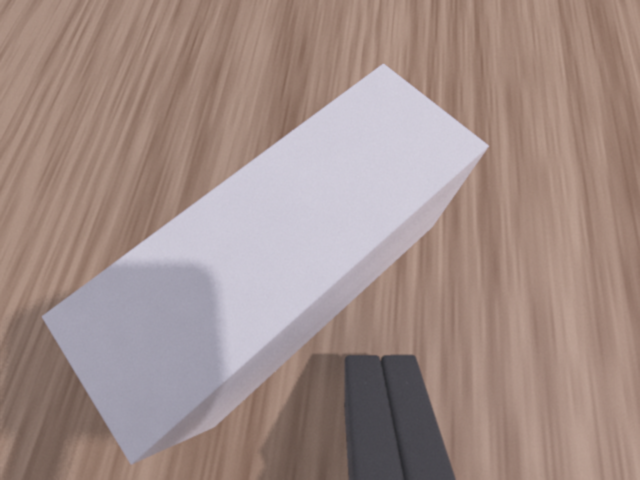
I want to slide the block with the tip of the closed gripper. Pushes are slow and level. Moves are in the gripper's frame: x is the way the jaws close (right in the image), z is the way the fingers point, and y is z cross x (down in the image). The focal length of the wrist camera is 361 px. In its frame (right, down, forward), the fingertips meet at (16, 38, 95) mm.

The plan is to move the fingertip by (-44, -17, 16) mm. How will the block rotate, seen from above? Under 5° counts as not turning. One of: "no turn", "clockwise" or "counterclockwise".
clockwise
